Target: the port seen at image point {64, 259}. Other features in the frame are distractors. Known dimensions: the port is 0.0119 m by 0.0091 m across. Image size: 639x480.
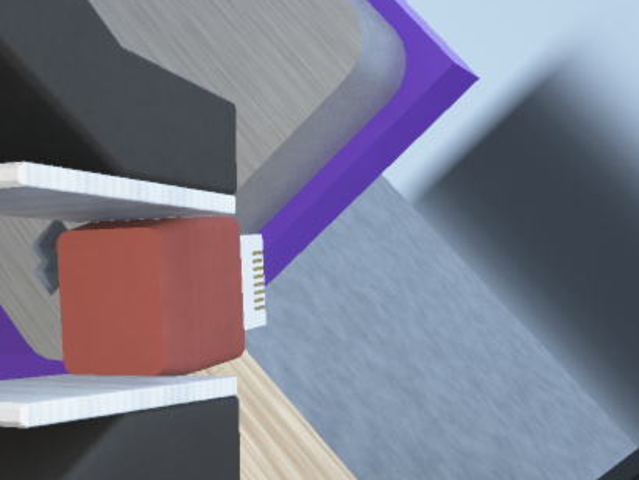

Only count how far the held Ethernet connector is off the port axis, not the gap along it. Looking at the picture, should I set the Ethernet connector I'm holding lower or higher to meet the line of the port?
higher
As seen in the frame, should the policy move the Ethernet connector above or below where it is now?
Above
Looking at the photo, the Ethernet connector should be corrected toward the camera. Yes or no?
No
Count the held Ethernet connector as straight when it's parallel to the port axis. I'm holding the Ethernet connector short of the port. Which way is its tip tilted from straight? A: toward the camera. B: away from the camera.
B
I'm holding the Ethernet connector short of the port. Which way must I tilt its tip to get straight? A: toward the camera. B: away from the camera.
A
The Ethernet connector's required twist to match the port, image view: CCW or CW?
CCW
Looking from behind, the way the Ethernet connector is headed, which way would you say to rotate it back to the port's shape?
Counterclockwise.
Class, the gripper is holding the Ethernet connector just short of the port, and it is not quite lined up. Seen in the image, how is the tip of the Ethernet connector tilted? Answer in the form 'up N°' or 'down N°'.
up 5°
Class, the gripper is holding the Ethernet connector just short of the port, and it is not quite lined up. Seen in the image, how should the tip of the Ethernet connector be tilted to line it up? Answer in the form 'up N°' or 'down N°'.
down 5°
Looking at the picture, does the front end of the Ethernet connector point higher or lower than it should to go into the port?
higher
